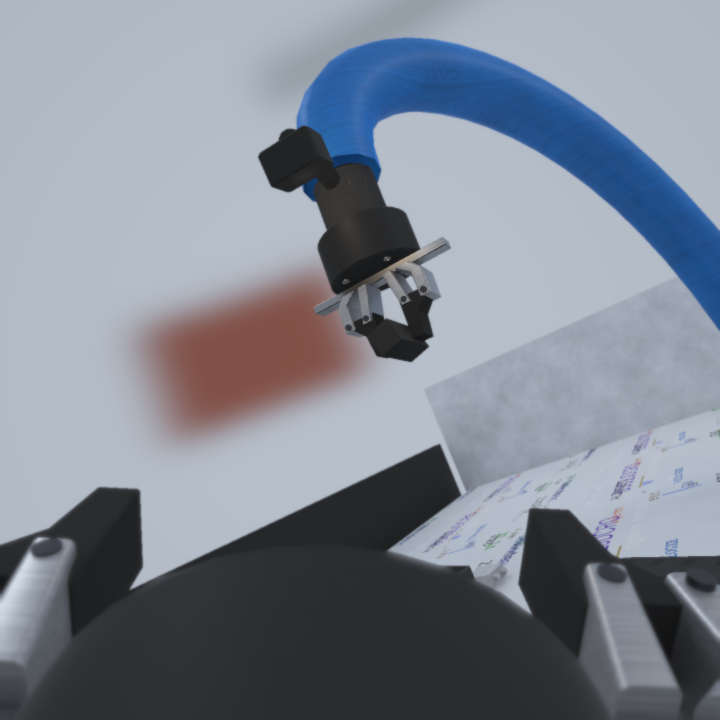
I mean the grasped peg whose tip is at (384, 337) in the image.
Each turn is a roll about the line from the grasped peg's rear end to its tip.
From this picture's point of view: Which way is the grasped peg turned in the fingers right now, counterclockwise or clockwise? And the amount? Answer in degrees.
16.6° counterclockwise

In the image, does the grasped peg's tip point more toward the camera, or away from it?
toward
